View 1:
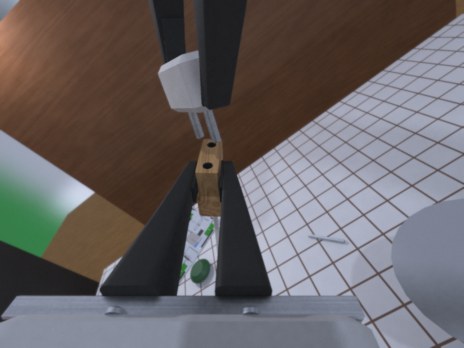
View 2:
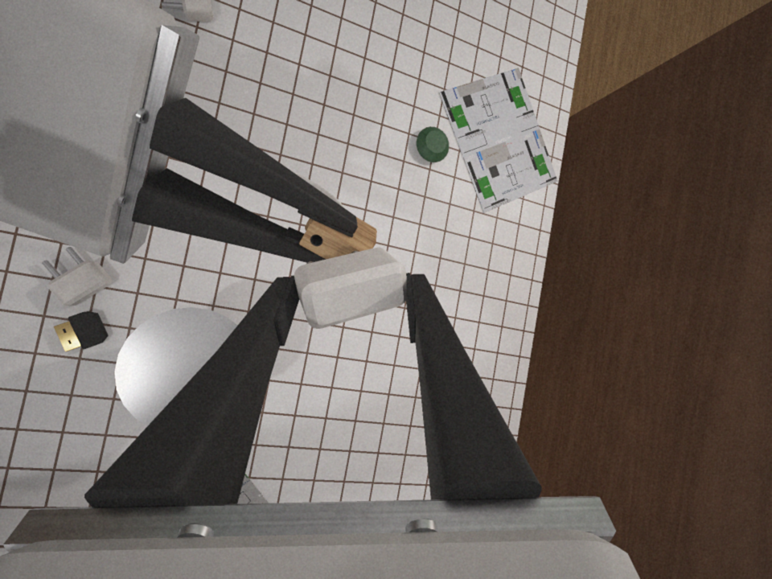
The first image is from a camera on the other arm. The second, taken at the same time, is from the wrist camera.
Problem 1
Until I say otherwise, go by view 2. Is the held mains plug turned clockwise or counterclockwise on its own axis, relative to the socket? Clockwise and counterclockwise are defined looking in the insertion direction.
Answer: Counterclockwise
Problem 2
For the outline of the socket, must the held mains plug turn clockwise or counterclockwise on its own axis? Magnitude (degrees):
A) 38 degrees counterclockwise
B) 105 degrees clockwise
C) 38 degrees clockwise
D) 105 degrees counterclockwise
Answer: C
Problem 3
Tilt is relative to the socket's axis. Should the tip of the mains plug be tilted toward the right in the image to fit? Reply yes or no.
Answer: yes
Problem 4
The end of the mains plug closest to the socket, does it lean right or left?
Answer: It leans left.
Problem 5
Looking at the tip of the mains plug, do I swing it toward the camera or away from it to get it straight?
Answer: Toward
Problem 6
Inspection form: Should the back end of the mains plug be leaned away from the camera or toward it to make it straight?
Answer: The back end should be leaned 12° away from the camera.
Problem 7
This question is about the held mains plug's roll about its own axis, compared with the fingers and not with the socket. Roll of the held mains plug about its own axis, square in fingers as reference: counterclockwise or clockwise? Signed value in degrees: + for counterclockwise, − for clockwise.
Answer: 6
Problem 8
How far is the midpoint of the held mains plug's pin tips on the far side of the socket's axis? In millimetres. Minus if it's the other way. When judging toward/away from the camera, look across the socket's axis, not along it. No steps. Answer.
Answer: -0.1
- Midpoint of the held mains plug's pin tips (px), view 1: (208, 139)
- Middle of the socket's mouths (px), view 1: (209, 154)
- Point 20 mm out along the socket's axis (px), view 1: (206, 122)
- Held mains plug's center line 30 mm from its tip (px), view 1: (188, 79)
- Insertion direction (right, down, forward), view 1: [0.01, 0.74, 0.67]
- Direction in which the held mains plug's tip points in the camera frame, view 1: [0.26, 0.87, 0.42]
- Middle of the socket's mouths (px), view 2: (335, 251)
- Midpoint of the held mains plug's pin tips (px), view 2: (332, 260)
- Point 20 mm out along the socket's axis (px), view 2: (329, 271)
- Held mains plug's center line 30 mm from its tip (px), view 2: (352, 288)
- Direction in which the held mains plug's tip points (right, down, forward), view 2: [-0.35, -0.38, 0.85]
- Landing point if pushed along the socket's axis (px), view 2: (335, 251)
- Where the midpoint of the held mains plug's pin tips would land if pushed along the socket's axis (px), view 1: (209, 154)
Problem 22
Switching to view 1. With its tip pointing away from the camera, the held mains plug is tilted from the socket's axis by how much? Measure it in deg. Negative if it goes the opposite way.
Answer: -18
